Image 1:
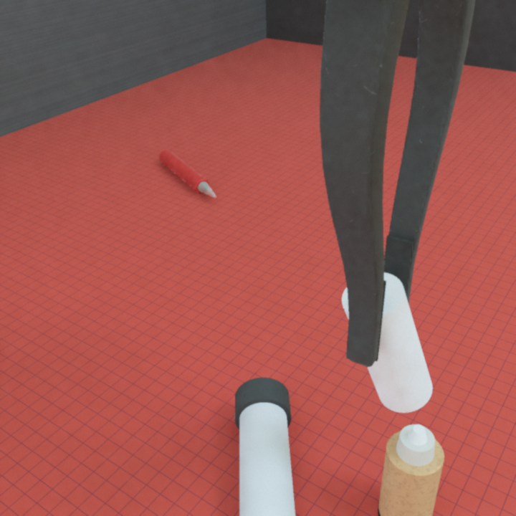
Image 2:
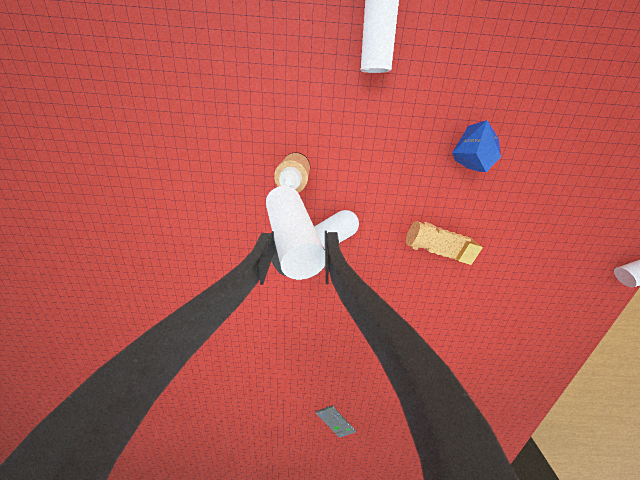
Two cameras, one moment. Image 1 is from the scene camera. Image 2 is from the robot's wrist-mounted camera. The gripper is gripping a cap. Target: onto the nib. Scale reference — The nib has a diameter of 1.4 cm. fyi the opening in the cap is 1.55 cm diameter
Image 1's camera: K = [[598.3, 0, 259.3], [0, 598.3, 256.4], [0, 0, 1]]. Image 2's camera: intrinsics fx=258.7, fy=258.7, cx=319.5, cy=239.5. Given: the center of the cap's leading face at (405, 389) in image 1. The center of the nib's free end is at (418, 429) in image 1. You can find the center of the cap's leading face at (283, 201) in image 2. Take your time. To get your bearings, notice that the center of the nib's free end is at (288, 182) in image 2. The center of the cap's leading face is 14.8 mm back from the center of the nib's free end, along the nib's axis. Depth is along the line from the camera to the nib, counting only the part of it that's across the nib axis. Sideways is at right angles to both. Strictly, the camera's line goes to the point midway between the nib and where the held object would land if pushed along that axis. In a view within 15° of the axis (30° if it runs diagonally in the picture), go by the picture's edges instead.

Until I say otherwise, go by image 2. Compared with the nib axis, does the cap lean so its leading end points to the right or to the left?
Left

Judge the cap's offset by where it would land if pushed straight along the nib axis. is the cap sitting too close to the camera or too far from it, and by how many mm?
too far from the camera, 7 mm

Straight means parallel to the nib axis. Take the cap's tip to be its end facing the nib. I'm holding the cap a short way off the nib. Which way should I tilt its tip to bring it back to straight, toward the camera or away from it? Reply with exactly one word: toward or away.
away

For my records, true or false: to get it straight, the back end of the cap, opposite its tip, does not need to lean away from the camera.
True
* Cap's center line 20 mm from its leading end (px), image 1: (393, 356)
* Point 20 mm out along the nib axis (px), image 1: (425, 390)
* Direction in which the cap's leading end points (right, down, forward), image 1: [0.35, 0.71, 0.62]
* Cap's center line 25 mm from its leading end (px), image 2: (291, 226)
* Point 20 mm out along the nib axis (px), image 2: (284, 191)
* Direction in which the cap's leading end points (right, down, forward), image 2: [-0.28, -0.59, 0.76]
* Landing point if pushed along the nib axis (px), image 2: (286, 194)
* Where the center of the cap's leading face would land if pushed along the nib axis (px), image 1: (401, 418)

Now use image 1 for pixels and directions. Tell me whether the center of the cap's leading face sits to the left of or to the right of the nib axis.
Left

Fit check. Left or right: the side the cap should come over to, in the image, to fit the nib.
Right
